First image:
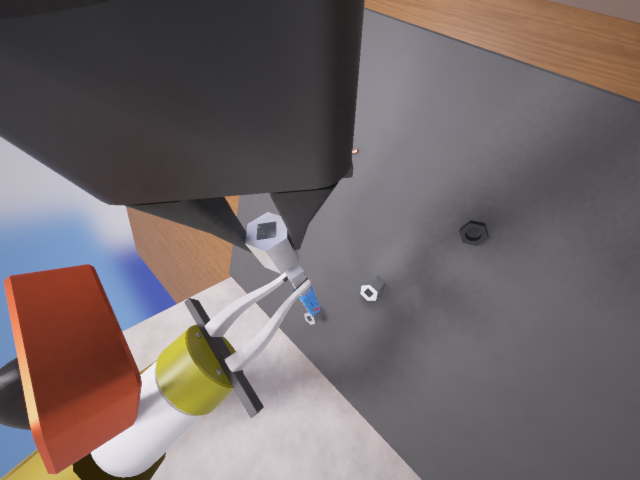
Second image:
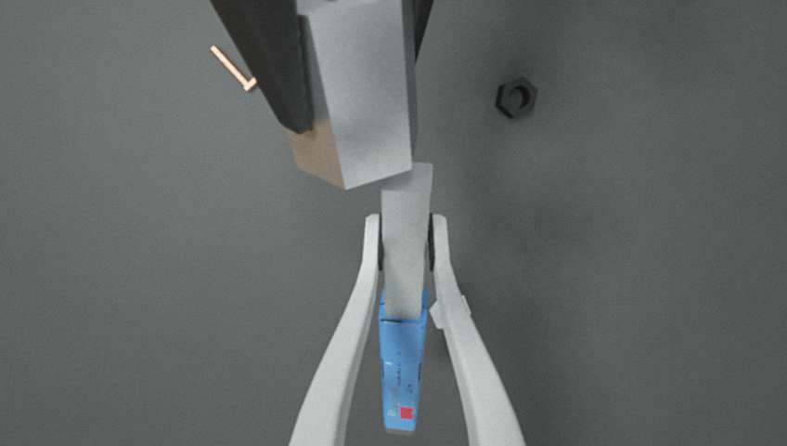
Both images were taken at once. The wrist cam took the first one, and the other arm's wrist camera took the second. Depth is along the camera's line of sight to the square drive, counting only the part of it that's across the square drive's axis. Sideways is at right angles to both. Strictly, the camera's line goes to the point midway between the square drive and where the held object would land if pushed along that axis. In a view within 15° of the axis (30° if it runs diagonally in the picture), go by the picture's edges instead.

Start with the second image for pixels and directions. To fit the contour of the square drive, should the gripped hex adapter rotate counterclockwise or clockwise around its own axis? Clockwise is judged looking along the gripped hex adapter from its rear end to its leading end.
Counterclockwise

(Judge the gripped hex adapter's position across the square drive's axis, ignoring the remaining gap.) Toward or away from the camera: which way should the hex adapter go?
Toward the camera

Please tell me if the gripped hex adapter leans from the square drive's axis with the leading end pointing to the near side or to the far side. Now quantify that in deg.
0°

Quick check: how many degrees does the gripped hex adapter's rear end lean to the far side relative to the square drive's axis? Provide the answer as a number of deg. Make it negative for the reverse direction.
0

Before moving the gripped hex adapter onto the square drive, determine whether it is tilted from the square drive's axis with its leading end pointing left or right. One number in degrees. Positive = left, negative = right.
-5

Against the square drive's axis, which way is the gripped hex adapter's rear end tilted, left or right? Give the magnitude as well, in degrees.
5° left
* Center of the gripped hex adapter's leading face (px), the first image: x=281, y=255
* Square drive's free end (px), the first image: x=292, y=269
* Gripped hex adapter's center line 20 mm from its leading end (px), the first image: x=273, y=242
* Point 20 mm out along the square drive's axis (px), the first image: x=287, y=259
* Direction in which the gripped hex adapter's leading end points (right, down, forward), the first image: [0.12, 0.52, 0.85]
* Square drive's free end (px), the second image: x=407, y=176
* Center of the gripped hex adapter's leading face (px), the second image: x=360, y=150
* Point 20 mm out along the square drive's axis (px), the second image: x=409, y=104
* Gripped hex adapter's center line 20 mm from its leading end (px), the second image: x=346, y=70
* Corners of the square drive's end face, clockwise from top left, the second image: x=386, y=160, x=433, y=163, x=431, y=193, x=380, y=190
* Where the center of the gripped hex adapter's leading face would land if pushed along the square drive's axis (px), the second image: x=362, y=175
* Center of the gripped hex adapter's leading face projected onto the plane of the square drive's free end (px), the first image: x=284, y=259
